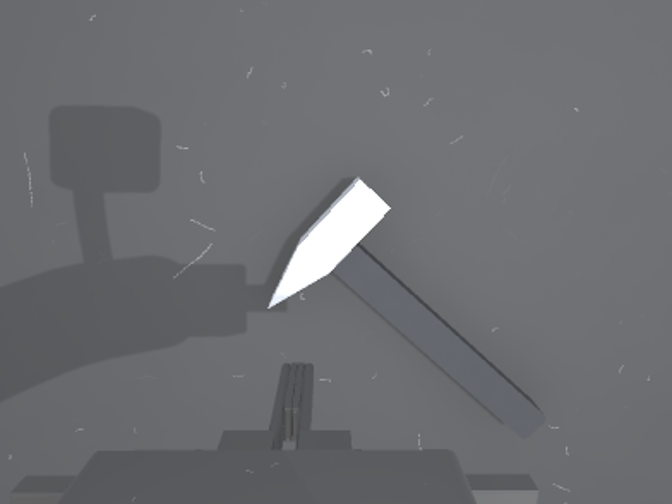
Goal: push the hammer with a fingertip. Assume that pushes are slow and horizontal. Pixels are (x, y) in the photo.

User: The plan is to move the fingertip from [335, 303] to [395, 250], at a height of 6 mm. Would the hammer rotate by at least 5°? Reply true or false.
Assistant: true
